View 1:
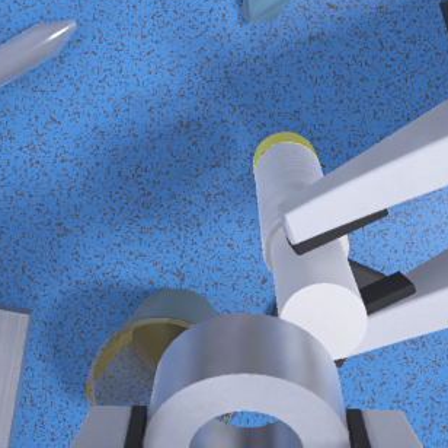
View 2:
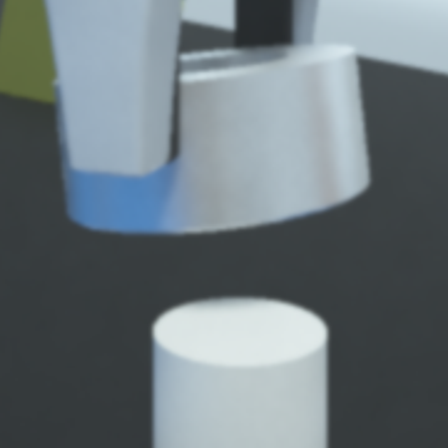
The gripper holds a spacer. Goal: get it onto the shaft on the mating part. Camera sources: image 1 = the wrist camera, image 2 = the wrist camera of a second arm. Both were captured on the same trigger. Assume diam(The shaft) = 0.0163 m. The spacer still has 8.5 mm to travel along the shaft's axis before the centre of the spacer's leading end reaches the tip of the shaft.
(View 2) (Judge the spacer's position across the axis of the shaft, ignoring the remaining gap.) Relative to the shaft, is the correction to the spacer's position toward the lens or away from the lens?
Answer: Toward the lens
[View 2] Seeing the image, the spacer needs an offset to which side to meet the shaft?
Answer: The right
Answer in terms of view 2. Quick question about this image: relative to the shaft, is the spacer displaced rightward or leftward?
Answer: It's displaced leftward.
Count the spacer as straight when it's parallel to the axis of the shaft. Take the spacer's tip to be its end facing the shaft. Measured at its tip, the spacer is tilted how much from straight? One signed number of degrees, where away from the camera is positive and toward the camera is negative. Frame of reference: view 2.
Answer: -4°
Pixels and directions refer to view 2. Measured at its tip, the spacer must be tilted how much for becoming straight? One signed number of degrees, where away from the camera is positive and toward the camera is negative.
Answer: +4°
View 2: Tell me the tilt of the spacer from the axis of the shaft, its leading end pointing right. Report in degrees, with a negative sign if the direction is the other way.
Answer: 6
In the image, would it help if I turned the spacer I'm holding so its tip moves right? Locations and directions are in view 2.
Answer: No
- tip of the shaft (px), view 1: (323, 323)
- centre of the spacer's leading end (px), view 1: (246, 387)
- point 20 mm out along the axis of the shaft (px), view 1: (340, 393)
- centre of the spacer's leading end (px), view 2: (218, 195)
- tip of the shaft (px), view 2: (240, 329)
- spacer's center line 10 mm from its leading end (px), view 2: (208, 102)
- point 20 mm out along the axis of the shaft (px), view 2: (240, 120)
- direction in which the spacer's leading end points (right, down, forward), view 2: [0.11, 0.99, -0.01]
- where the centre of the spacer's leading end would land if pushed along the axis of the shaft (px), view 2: (218, 272)
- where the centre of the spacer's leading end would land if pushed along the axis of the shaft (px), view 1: (245, 359)
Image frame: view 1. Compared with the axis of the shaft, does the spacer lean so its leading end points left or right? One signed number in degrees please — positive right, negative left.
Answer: 2
